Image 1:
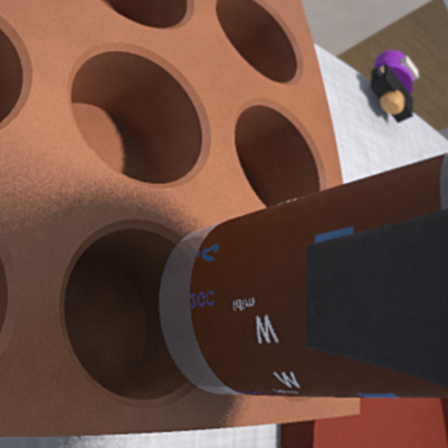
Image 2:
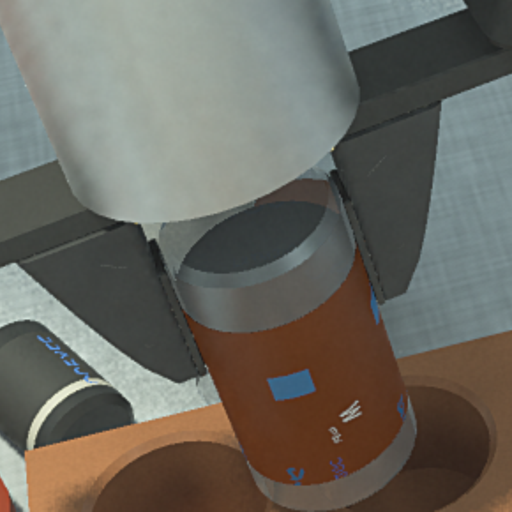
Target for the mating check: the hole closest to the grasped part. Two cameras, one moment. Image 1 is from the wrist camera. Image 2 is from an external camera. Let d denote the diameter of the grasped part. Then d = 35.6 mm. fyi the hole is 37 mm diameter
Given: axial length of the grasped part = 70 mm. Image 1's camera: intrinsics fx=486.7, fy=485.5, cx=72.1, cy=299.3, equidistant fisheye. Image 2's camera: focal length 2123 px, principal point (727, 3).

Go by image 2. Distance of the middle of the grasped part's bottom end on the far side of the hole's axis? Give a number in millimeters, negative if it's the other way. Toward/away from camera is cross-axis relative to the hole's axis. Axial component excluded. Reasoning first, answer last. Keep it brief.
Image 2: leading end at (335, 449), hole at (403, 445)
Image 1: leading end at (216, 310), hole at (148, 311)
Let g be the gap along the axis, d the offset away from image 2's camera, and s the offset to the right in image 2
s ≈ -14.2 mm
In image 2 it looks 2.3 mm out along the axis: 0.66 g + 0.75 d + 0.02 s = 2.3
In image 1 it looks 3.0 mm across the axis (down is positive): 0.96 d - 0.29 s = 3.0
Solving: g = 5.2 mm, d = -1.2 mm
Answer: -1.2

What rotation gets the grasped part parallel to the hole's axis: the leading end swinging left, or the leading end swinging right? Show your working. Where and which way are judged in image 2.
Leading end at (335, 449)
50 mm back along its center line: (274, 286)
If it were straight, that would be at (300, 283)
The difference has a component of 26.2 px left
At about 5.18 px/mm, that's 26.2 / 5.18 = 5.1 mm
Its tail end leans asin(5.1 / 50) = 6° that way, so its leading end points right
Answer: left
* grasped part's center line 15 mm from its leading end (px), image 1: (270, 303)
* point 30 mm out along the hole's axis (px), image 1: (249, 288)
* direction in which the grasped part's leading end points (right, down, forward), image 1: [-0.49, 0.11, 0.86]
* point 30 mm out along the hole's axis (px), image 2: (386, 350)
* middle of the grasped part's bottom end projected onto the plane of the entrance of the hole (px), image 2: (339, 464)
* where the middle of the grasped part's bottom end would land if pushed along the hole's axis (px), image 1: (201, 313)

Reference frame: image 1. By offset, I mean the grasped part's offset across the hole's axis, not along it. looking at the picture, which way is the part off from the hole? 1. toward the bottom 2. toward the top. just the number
1
